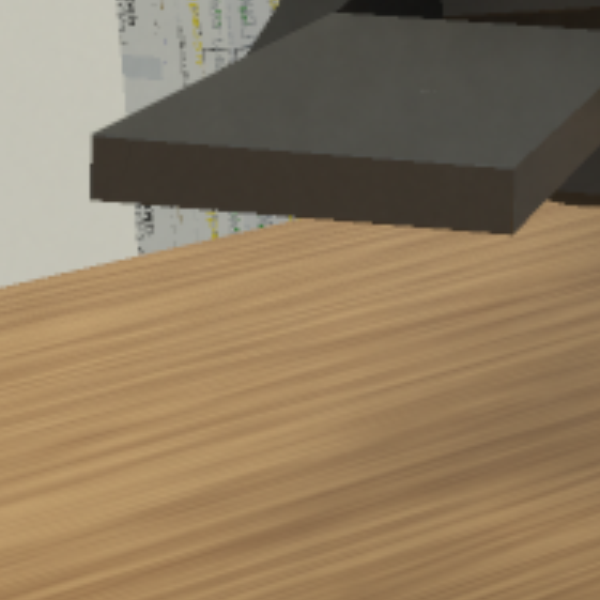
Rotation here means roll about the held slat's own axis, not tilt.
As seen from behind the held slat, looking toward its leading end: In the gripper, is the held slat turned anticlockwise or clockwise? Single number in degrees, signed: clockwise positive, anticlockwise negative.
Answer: -7.1
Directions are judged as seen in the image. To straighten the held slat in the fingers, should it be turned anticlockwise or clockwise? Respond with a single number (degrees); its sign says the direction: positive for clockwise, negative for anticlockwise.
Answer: -7.1
